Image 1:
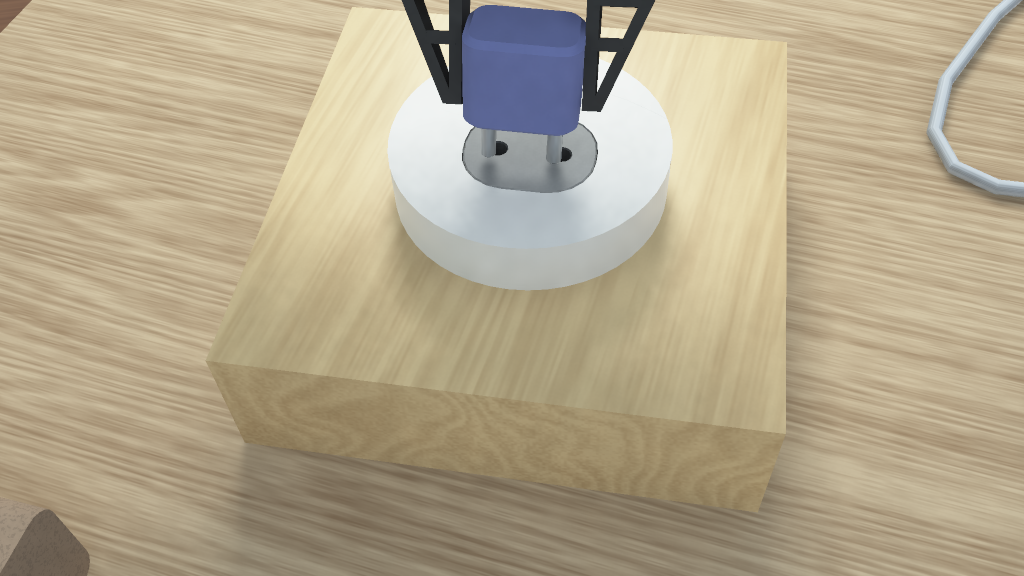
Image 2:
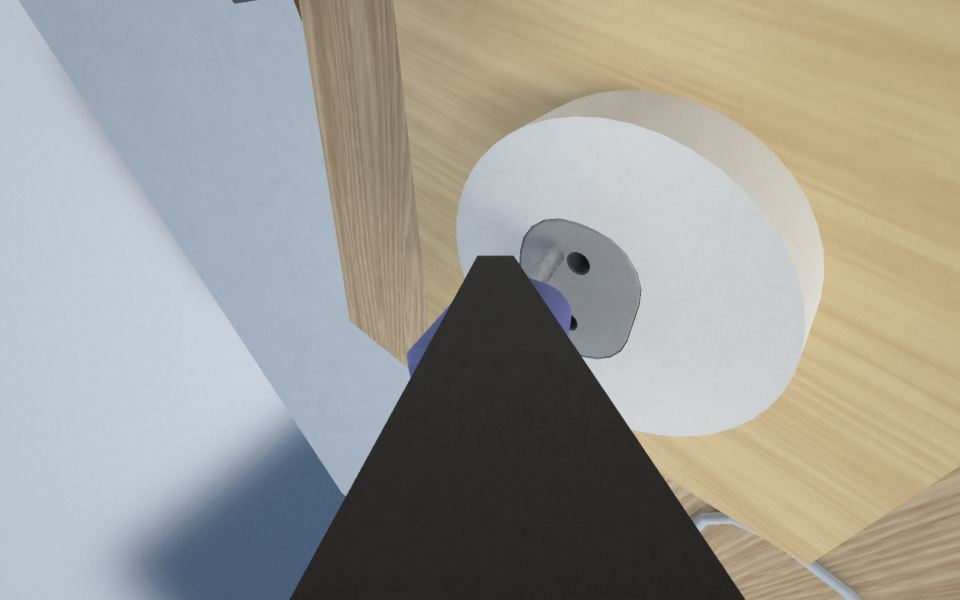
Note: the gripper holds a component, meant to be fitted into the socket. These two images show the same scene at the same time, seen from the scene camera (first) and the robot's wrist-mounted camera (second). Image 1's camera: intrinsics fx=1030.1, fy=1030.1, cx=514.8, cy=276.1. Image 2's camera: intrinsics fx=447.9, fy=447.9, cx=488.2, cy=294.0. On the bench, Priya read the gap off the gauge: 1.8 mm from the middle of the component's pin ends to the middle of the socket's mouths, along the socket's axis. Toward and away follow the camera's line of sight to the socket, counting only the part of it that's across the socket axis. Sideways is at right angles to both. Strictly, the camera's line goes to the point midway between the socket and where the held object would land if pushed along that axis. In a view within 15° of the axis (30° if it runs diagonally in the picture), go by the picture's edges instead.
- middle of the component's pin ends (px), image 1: (520, 157)
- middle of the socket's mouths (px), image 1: (529, 151)
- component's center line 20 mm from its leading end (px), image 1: (522, 99)
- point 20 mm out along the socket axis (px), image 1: (528, 100)
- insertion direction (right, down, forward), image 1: [0.03, 0.62, 0.79]
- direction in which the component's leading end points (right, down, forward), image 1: [-0.02, 0.71, 0.70]
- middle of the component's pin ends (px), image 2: (553, 284)
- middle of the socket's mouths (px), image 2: (572, 294)
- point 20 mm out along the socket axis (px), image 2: (525, 342)
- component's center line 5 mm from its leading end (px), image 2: (544, 297)
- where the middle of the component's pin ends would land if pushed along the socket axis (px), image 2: (557, 280)
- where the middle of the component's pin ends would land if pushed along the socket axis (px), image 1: (521, 161)
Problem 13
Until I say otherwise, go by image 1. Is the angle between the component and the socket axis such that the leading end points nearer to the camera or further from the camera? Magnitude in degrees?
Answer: nearer, 7°
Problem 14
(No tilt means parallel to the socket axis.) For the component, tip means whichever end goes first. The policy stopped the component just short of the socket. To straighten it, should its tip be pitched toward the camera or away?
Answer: Its tip should be pitched away from the camera.
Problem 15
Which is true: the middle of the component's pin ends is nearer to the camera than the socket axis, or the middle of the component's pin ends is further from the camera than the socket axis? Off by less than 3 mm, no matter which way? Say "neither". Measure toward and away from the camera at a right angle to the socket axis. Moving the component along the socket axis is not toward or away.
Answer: nearer
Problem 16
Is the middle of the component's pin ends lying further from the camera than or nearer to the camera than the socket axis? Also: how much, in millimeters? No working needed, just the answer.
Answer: nearer, 4.1 mm
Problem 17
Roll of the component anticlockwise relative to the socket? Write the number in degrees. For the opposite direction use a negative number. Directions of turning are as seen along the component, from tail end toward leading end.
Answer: 2
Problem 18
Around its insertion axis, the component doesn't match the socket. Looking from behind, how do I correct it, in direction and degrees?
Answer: Clockwise by 2°
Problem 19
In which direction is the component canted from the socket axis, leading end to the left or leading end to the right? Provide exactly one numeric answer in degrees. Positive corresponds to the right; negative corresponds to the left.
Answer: -3
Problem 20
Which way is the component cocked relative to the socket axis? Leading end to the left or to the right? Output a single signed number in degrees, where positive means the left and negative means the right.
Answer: 3
